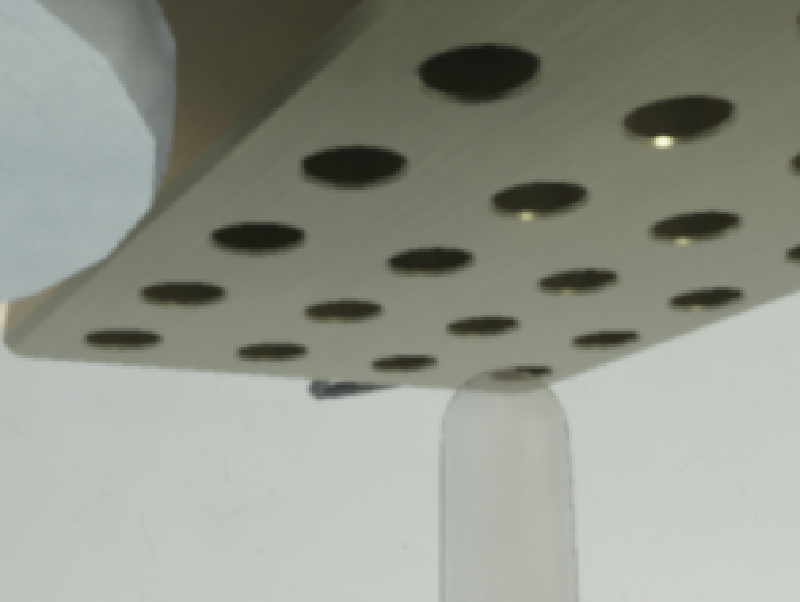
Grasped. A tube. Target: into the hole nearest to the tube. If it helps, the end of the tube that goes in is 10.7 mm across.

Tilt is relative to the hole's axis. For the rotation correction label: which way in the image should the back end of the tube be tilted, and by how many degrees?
Right, 3.1°
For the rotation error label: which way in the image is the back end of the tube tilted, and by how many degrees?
Left, 3.1°
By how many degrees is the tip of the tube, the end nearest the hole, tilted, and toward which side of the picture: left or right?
3.1° to the right
